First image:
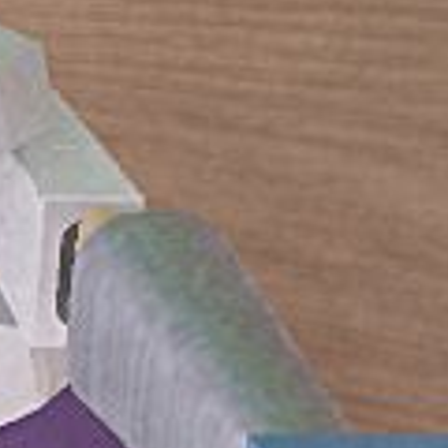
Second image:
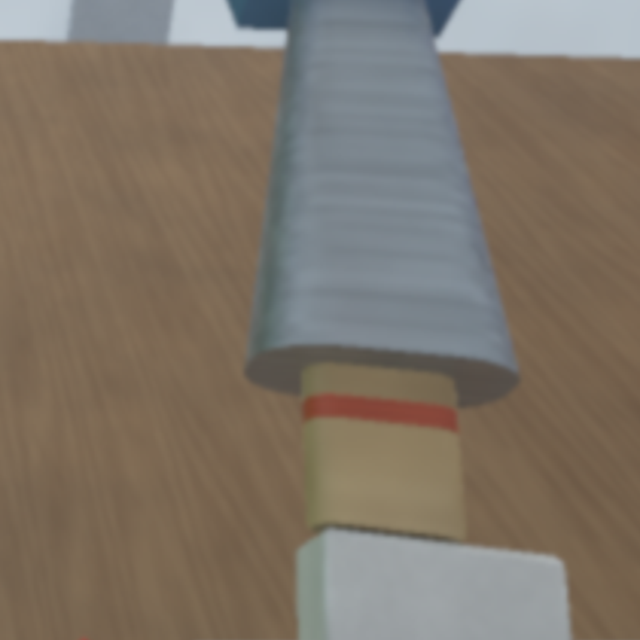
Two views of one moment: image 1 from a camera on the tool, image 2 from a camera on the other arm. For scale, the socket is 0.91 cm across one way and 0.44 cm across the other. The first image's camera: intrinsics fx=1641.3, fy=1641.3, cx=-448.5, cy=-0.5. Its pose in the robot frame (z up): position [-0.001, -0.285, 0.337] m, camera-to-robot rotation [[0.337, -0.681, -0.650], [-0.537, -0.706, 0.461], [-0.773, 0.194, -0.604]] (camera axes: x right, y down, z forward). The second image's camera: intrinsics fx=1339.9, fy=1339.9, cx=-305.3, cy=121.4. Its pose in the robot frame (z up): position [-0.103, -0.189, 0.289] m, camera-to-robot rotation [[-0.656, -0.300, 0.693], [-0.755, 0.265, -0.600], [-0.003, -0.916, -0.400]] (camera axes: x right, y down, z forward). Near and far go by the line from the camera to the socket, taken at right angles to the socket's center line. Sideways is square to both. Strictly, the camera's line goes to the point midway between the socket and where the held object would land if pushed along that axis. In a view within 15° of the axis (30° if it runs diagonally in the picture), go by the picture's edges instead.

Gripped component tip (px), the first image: (101, 256)
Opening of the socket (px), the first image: (87, 274)
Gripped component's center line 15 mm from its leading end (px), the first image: (173, 346)
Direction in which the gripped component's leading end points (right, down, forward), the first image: [0.00, -0.25, 0.97]
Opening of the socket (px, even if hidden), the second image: (421, 551)
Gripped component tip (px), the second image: (385, 536)
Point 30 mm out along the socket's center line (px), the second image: (396, 104)
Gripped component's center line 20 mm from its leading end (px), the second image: (368, 237)
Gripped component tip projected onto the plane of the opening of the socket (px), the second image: (385, 548)
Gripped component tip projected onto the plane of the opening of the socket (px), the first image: (99, 253)

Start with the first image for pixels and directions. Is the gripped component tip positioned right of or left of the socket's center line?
Right

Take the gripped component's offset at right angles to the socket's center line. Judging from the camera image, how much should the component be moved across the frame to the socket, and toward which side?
1 mm toward the left

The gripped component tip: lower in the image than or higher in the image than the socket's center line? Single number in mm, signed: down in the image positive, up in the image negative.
-2

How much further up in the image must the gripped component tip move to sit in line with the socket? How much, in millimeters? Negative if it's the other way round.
-2

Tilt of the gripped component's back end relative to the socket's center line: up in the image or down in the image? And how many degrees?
0°

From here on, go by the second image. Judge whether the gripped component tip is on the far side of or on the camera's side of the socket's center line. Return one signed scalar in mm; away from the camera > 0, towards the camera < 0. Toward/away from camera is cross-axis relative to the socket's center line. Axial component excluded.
0
